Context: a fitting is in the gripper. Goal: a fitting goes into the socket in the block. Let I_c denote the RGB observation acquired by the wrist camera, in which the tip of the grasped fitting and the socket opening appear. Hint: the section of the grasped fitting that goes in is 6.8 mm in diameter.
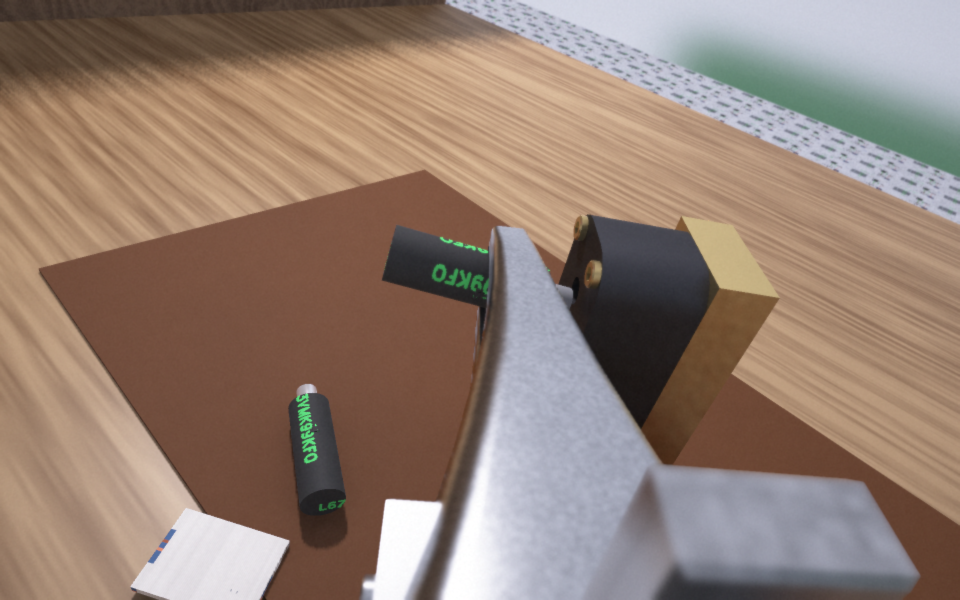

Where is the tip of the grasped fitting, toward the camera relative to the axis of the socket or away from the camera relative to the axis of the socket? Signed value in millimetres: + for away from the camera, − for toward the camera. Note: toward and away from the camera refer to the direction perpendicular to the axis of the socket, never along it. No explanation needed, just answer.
-5.8
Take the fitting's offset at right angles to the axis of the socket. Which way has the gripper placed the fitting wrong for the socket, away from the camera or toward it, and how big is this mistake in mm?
Toward the camera, 5.8 mm.
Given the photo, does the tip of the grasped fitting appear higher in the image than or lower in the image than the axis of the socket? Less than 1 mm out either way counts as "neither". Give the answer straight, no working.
Lower
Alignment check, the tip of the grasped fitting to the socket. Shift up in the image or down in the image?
Up
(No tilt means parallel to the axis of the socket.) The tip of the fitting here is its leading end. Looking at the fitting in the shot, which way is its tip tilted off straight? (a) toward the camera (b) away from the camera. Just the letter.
b
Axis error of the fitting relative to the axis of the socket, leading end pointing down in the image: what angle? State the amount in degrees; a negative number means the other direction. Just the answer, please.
6.2
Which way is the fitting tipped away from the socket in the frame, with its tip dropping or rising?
dropping
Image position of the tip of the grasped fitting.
(567, 301)
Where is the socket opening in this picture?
(574, 290)
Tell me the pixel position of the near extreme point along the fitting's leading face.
(572, 302)
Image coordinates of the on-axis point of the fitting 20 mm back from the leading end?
(491, 280)
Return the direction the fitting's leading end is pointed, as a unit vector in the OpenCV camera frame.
[0.95, 0.25, 0.18]
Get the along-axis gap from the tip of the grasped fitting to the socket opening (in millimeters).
3.0
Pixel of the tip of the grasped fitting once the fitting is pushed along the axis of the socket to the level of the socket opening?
(579, 303)
